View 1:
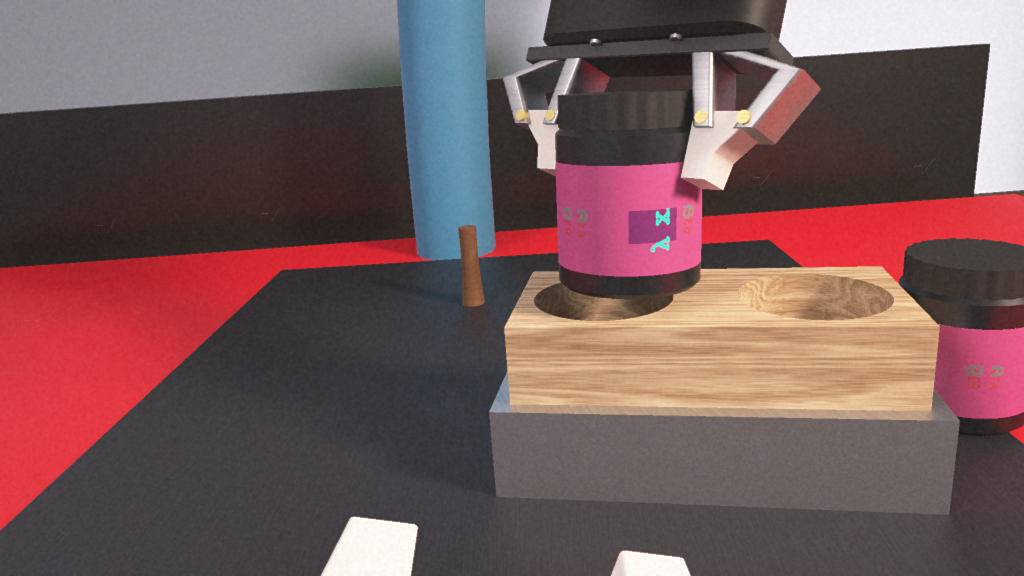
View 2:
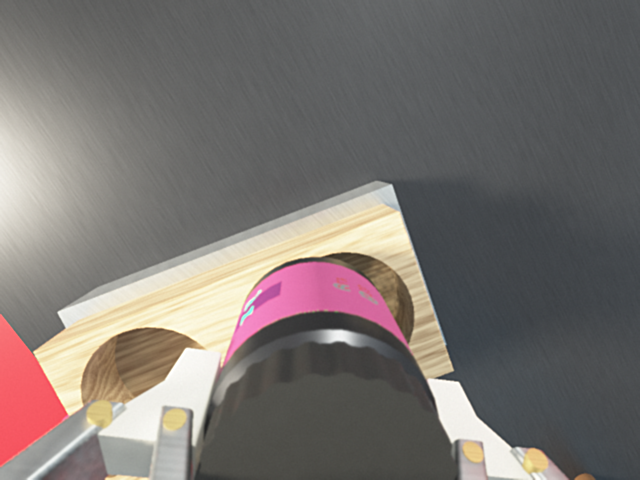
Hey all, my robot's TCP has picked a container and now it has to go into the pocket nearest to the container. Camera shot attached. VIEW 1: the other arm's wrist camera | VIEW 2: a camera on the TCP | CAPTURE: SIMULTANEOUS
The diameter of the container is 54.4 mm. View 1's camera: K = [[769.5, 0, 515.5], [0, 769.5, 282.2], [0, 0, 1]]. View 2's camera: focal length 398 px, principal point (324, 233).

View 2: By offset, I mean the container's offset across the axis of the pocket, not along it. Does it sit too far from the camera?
No.
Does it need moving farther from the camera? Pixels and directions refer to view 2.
Yes.
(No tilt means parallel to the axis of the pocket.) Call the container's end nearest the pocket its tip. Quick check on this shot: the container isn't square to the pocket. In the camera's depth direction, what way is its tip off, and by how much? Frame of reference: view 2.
Toward the camera, 3°
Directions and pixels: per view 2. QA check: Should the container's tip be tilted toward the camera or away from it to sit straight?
The tip should be tilted 3° away from the camera.
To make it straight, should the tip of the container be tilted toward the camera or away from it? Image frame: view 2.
The tip should be tilted 3° away from the camera.
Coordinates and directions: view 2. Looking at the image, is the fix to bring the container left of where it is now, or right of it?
The fix is to bring it right.
